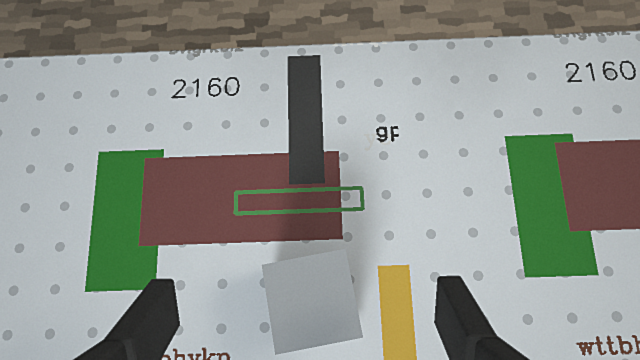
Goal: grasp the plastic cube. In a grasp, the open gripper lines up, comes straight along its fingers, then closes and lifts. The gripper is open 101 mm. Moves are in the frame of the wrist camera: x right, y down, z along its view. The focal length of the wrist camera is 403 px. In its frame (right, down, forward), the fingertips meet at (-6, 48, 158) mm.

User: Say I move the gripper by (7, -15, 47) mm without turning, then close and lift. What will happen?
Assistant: It slips out as the fingers close.

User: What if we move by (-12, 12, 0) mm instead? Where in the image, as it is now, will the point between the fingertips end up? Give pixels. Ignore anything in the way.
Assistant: (274, 332)

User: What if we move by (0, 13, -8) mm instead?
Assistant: (304, 343)

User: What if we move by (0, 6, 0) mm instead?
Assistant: (305, 317)

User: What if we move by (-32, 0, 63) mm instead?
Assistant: (251, 266)

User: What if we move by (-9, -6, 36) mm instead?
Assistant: (290, 265)

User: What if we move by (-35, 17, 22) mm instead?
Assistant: (228, 324)

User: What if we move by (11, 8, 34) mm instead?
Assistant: (331, 296)
